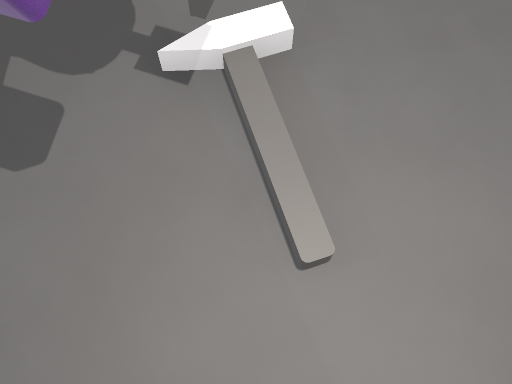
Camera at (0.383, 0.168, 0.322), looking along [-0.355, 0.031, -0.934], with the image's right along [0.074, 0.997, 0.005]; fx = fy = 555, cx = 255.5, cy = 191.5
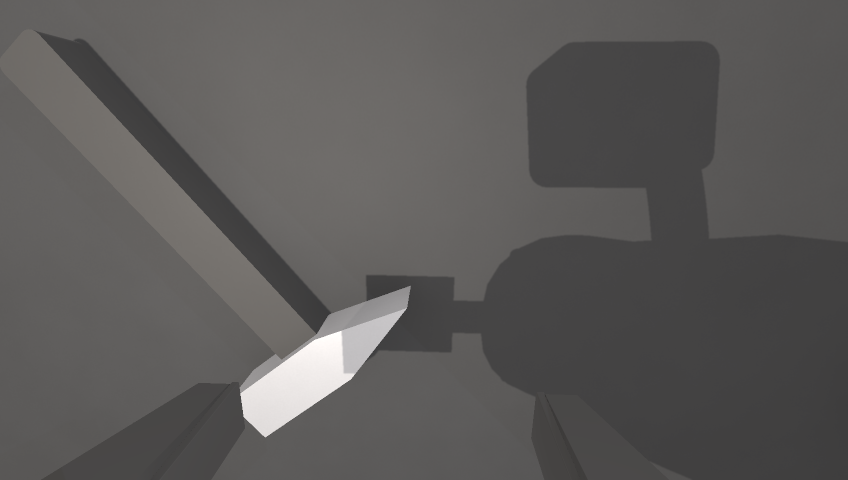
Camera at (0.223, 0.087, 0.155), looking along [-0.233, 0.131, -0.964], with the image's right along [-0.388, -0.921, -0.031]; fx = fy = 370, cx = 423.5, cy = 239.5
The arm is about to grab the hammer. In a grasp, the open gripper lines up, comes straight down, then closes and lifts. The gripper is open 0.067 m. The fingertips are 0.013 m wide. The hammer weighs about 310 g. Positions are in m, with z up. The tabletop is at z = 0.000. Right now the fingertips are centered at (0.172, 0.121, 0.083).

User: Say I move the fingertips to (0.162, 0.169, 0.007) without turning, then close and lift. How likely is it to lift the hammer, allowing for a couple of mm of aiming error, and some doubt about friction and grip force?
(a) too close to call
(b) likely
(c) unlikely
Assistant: a
